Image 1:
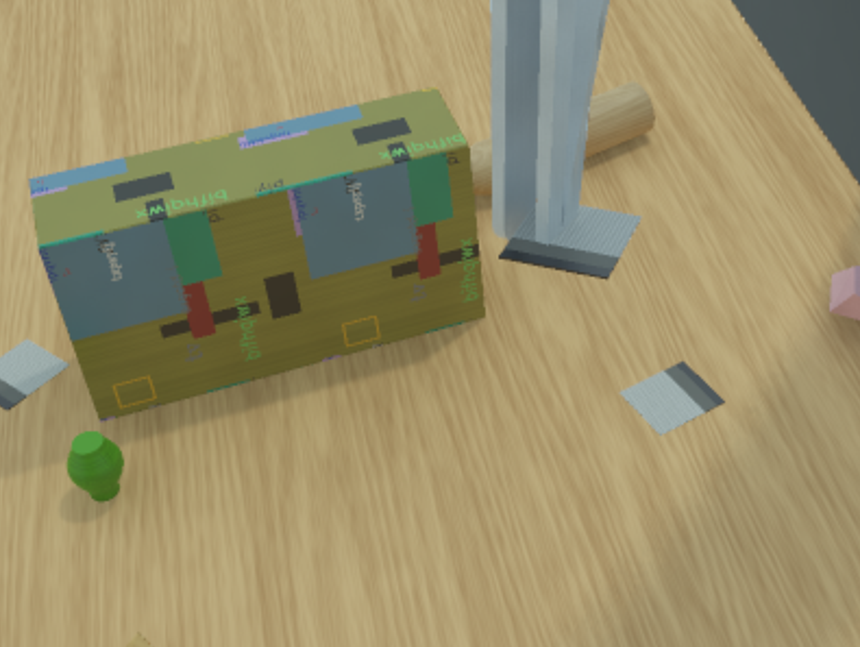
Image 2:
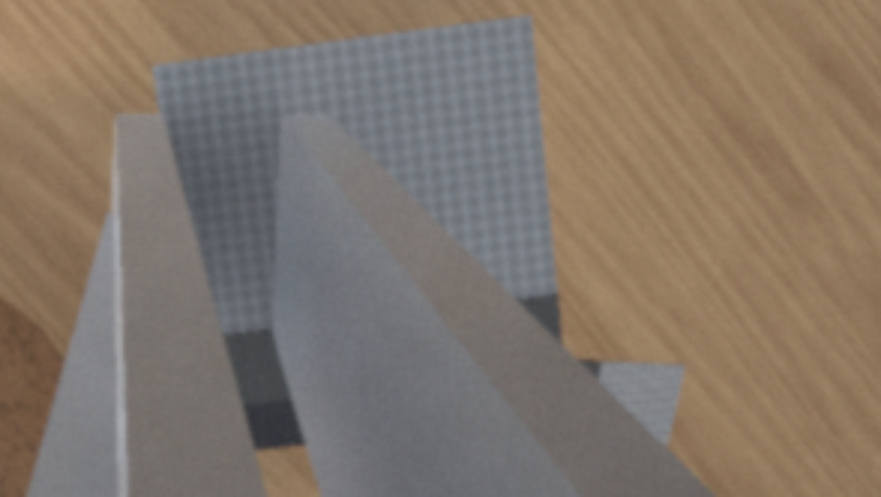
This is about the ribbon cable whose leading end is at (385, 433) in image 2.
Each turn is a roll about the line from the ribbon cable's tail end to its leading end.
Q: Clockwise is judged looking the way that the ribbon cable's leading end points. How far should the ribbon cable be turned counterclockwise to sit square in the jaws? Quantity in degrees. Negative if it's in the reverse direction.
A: 1.9
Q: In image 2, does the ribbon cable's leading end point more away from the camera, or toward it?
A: away
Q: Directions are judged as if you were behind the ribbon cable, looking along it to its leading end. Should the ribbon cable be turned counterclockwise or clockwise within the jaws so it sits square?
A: counterclockwise
